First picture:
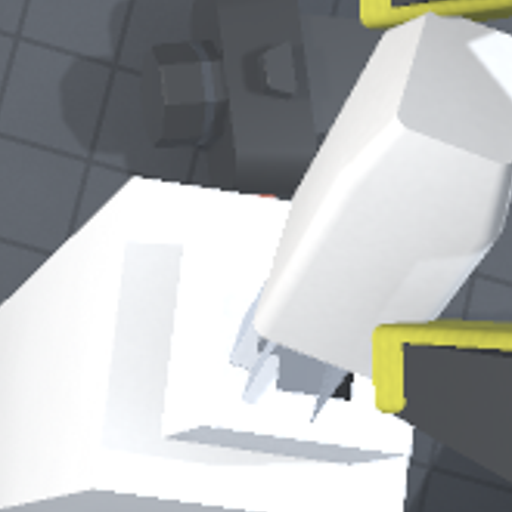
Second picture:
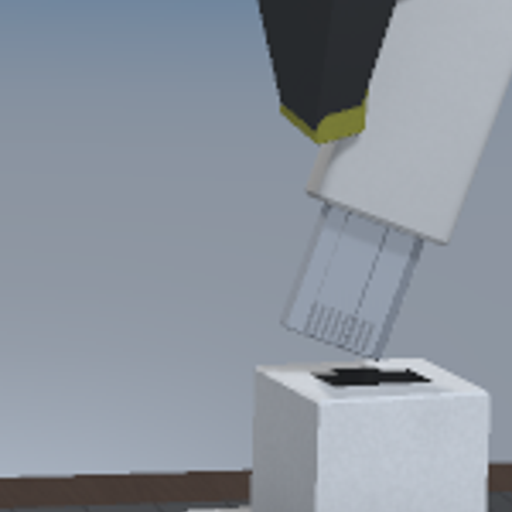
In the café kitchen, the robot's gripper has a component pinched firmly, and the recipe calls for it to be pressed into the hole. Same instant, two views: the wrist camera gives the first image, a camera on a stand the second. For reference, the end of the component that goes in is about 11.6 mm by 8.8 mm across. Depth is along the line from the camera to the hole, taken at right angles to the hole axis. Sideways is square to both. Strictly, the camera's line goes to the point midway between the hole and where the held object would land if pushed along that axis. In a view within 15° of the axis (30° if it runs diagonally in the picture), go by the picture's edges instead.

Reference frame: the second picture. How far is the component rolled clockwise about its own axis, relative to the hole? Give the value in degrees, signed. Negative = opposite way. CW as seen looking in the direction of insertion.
15

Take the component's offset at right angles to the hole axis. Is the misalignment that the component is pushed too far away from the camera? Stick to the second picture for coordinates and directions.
Yes

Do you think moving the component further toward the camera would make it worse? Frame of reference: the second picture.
No

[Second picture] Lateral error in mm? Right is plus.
-5.1 mm

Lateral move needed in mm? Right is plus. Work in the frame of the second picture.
5.1 mm

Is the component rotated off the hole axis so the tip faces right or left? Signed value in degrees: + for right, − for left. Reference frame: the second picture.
-19

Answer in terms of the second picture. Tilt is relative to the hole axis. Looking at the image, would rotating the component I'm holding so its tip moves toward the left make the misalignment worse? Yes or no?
Yes

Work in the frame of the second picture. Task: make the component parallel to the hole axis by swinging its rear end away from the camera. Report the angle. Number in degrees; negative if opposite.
-9

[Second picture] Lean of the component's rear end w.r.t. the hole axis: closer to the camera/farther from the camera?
farther
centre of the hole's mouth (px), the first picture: (320, 331)
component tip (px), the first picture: (290, 363)
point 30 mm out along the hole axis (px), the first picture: (434, 286)
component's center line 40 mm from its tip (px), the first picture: (445, 124)
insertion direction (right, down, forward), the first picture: [-0.12, 0.14, 0.98]
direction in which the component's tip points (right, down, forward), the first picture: [-0.14, 0.48, 0.87]
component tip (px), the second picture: (328, 342)
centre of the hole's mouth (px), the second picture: (371, 378)
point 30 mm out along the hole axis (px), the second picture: (380, 120)
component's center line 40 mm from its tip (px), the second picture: (450, 18)
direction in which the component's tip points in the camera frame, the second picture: [-0.35, 0.94, -0.02]
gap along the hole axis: 3.6 mm
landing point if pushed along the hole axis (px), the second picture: (327, 373)
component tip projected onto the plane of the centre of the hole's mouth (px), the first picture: (279, 367)

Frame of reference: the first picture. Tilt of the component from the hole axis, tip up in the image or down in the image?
down

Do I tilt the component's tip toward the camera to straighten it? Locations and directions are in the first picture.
No.

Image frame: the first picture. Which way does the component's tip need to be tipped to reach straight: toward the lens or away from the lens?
Away from the lens, by 9°.
